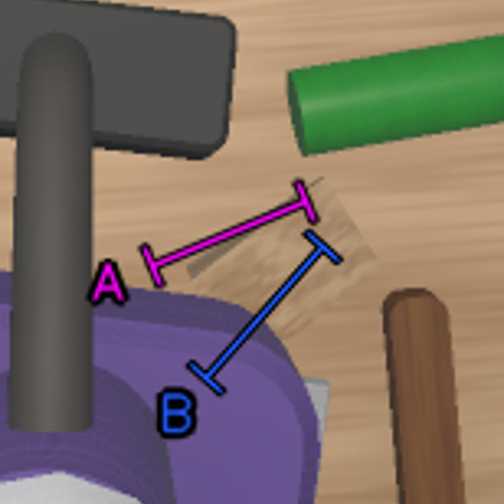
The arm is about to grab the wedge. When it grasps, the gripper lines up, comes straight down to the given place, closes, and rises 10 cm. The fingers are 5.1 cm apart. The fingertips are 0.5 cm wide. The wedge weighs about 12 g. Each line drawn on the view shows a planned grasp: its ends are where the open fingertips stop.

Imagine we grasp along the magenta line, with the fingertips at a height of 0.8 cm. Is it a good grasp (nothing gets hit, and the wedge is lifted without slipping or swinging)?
No
